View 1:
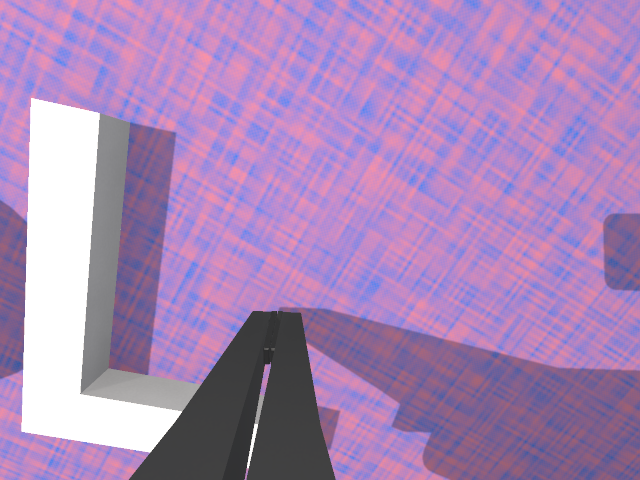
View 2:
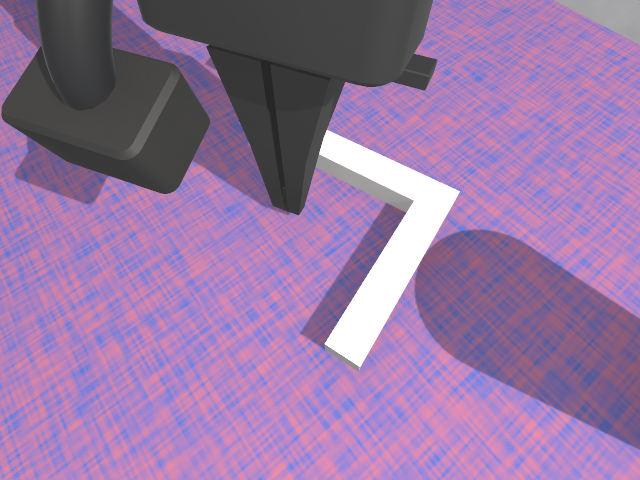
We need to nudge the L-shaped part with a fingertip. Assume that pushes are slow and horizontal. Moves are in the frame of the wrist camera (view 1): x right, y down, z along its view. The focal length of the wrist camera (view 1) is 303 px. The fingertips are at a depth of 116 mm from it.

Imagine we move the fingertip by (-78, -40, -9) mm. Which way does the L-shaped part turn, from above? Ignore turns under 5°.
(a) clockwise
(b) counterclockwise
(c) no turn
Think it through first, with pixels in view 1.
The push goes from (277, 317) to (53, 210).
In view 1, it goes mostly left.
The center of mass is at (127, 341).
The push's line passes above the center of mass.
Pushing left, above the center of mass, turns it counterclockwise.
Answer: b

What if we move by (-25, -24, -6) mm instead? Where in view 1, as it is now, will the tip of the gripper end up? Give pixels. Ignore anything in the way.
(206, 257)

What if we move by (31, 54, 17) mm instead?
(352, 430)
